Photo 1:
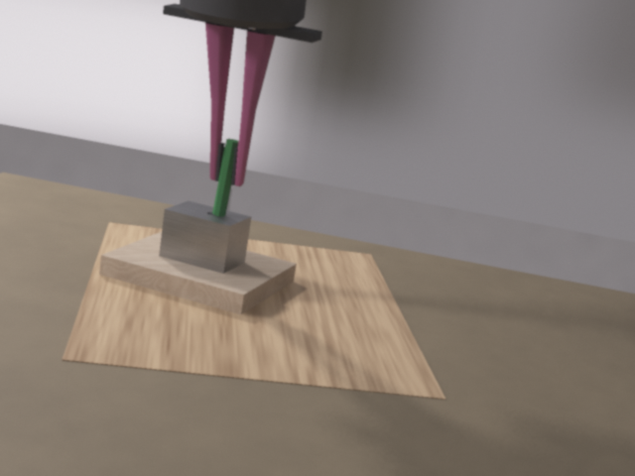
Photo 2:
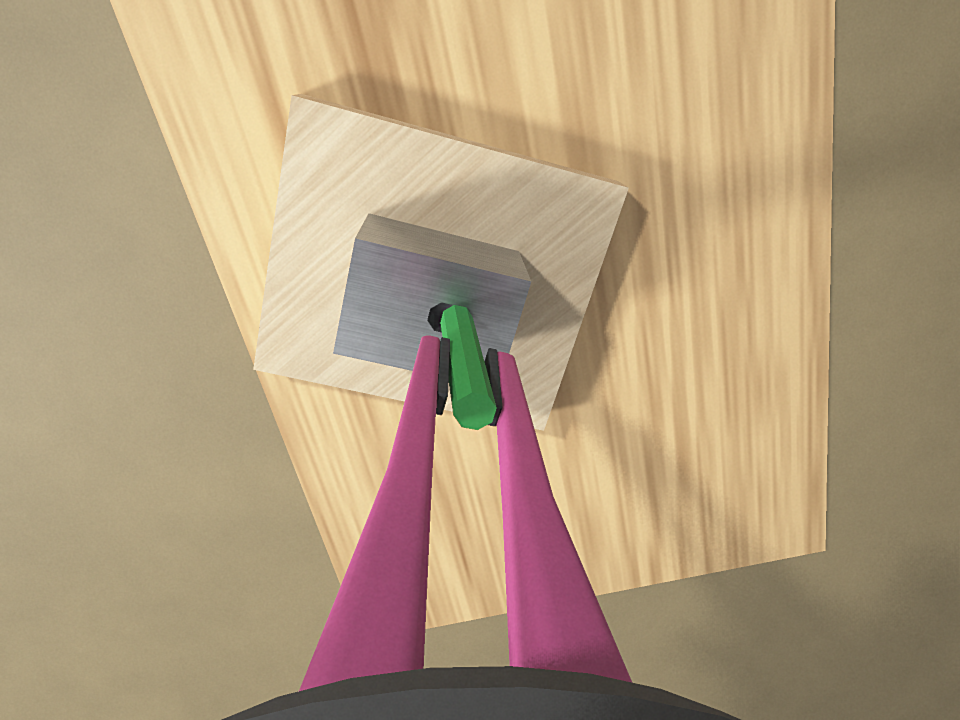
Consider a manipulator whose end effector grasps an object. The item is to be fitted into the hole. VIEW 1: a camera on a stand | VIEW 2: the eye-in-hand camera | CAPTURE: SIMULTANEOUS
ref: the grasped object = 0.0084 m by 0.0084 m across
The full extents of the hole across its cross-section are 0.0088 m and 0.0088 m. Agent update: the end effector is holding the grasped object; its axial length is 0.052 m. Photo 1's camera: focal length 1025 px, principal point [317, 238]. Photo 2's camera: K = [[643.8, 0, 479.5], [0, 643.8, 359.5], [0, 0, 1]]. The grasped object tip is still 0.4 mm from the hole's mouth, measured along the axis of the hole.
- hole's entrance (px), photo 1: [213, 213]
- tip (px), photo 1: [219, 214]
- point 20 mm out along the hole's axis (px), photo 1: [217, 185]
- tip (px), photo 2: [456, 319]
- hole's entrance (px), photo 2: [443, 318]
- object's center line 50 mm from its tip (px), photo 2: [474, 407]
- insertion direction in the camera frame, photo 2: [-0.05, -0.41, 0.91]
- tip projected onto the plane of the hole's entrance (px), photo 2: [456, 319]
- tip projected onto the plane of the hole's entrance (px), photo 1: [218, 215]
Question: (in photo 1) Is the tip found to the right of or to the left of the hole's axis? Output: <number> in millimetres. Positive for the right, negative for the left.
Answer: 3
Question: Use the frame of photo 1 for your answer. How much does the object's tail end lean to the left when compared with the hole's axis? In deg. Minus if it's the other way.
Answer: -3
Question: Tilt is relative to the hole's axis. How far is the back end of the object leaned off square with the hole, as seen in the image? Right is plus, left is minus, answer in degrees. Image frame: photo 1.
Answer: 3°
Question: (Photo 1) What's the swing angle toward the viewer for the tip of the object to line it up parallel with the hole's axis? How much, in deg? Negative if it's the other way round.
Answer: 2
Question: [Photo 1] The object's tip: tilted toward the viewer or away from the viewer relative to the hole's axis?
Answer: away
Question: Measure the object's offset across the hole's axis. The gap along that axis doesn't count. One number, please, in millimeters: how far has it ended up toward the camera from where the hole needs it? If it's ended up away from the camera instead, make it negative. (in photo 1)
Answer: +1 mm
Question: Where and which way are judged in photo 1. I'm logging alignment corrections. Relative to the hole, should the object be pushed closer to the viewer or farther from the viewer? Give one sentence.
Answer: It should be pushed farther from the viewer.
